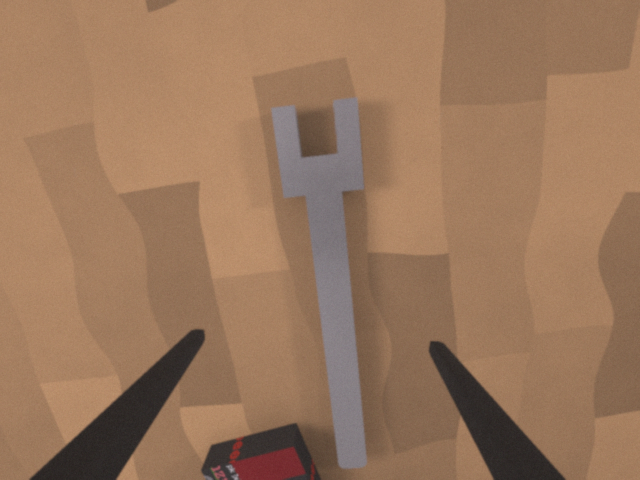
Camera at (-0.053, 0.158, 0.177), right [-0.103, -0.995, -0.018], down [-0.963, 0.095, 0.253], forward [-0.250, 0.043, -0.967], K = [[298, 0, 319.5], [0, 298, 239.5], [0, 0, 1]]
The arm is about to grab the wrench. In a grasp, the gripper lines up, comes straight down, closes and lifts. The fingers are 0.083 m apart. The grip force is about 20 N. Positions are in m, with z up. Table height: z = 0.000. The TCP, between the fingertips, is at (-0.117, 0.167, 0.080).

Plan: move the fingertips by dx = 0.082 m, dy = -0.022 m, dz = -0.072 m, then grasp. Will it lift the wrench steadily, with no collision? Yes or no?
No

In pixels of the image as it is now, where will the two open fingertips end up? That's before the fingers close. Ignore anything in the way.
(266, 120) and (422, 127)

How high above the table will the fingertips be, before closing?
0.008 m
